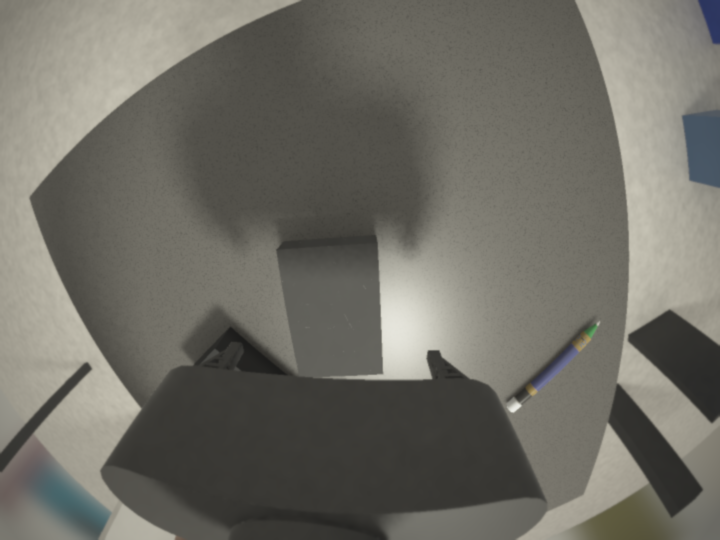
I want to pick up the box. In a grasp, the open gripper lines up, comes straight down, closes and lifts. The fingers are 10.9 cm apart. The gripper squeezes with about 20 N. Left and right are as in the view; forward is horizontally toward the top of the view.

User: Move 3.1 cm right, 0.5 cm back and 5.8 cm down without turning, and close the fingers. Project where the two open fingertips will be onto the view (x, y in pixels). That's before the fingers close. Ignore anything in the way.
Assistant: (308, 311) and (451, 314)

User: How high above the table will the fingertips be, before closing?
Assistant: 0.8 cm

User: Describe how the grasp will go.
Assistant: A finger hits the box on the way in.

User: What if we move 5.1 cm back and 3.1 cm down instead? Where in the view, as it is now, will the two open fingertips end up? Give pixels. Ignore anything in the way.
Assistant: (268, 379) and (412, 384)

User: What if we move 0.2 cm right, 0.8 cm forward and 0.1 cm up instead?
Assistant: (243, 337) and (431, 344)
